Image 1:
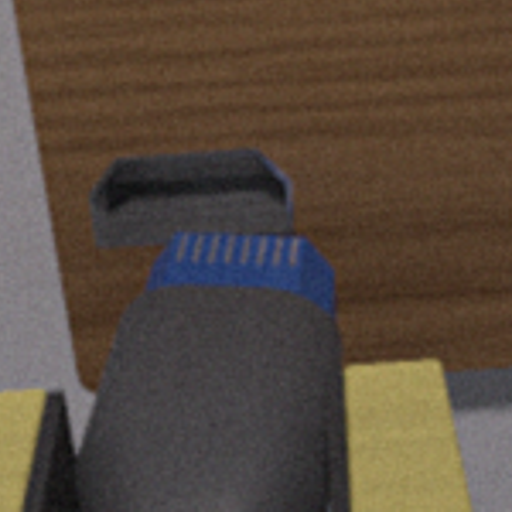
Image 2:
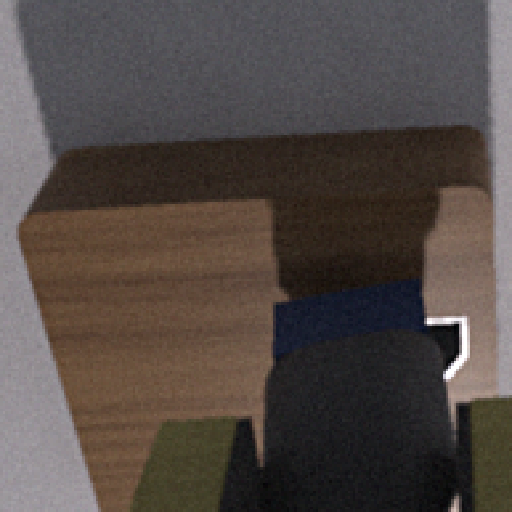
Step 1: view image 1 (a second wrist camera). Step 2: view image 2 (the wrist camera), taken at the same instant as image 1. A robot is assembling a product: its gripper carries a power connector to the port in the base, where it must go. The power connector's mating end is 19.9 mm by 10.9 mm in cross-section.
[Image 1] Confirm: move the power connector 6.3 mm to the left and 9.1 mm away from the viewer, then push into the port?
Not yet. That move goes the wrong way. Swing the power connector's tail end 8° to the right and 3° away from the viewer, pivoting on its leading end. Shift the power connector 6.3 mm to the left and 9.1 mm toward the viewer. Then push it straight in.
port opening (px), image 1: (191, 197)
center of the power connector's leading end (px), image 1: (244, 272)
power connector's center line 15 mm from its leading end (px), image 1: (218, 400)
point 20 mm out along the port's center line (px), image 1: (173, 376)
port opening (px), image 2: (393, 353)
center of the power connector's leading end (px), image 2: (351, 315)
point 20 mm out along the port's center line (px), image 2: (387, 499)
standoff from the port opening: 1.5 mm
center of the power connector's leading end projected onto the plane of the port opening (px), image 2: (352, 306)
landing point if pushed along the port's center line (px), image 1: (244, 261)
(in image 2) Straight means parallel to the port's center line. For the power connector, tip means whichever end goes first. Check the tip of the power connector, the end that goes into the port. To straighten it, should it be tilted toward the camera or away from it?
Away from it
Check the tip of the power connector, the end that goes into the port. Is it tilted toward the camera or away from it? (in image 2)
Toward the camera
